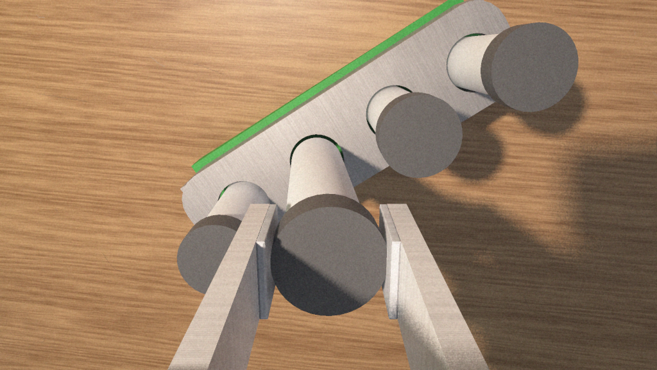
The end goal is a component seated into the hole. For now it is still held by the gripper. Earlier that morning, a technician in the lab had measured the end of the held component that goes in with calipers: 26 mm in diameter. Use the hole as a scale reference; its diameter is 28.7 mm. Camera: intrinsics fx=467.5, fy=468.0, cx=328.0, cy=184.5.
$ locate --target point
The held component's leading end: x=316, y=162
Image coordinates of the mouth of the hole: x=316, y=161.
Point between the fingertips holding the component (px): x=328, y=236
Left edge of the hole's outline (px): x=289, y=161
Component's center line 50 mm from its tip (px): x=320, y=188
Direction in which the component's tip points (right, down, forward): [-0.05, -0.26, 0.96]
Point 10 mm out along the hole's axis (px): x=316, y=165
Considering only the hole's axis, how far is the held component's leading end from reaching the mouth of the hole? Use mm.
Unclear when looking along the axis: roughly 0 to 15 mm. A side view would settle it.
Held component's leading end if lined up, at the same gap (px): x=316, y=163
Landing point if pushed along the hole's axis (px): x=316, y=160
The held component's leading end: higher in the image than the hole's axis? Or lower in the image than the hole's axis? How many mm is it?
0 mm
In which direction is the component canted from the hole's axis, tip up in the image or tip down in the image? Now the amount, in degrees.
Down, 1°
